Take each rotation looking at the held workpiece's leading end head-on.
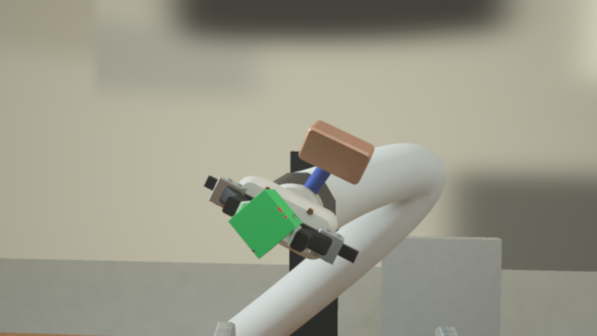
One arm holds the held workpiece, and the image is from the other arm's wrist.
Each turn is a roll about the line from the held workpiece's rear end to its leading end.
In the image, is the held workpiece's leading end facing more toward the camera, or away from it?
Toward
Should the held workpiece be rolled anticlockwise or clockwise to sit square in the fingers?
Anticlockwise
